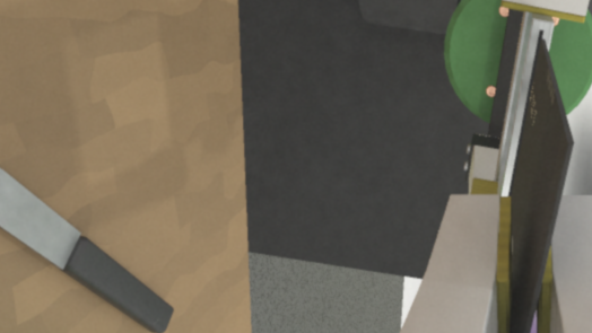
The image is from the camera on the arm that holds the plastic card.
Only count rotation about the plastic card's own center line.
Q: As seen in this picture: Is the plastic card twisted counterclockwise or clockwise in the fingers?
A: clockwise
